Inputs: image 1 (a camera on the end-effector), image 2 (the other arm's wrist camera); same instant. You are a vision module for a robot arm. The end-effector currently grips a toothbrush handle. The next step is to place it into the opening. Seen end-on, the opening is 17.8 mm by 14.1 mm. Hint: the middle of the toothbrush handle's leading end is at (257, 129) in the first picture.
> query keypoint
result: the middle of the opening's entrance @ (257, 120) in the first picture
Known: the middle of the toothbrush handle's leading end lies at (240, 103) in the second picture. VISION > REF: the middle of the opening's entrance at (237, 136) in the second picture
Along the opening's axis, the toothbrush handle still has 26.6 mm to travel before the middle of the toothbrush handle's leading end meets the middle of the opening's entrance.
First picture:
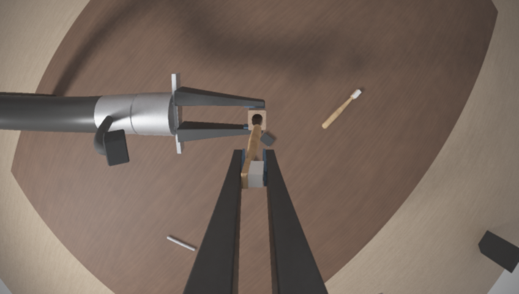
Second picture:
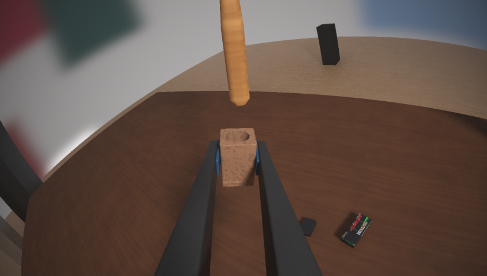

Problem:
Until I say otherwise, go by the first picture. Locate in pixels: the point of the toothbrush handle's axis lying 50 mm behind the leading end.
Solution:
(254, 142)

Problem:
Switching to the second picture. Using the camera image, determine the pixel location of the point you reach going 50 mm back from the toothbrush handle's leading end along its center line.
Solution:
(232, 29)

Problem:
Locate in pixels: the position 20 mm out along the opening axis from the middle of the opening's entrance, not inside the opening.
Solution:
(237, 112)

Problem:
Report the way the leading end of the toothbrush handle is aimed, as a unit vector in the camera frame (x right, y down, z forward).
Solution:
[0.08, 0.78, 0.63]

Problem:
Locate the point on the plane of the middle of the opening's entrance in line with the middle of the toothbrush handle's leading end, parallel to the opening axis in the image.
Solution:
(240, 136)

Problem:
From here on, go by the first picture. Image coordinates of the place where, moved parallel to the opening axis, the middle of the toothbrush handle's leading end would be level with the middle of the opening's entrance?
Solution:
(257, 121)

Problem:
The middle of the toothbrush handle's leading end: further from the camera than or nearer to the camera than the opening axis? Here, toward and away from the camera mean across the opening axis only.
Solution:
Further

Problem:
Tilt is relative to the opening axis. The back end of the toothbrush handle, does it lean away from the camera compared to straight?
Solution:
No

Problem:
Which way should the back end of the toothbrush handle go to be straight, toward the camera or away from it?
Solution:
Away from the camera, by 6°.

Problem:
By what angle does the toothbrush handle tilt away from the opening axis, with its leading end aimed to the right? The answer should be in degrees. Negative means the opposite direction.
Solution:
4

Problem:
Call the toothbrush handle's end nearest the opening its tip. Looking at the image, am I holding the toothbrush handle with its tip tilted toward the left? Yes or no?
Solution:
No

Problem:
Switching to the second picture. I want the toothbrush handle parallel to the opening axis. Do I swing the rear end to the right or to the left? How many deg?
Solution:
Right, 6°

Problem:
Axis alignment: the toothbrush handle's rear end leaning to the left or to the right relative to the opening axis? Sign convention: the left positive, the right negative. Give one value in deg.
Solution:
6

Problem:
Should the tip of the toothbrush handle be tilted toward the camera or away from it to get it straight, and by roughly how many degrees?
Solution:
Toward the camera, 5°

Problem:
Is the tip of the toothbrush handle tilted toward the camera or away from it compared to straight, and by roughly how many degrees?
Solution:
Away from the camera, 5°
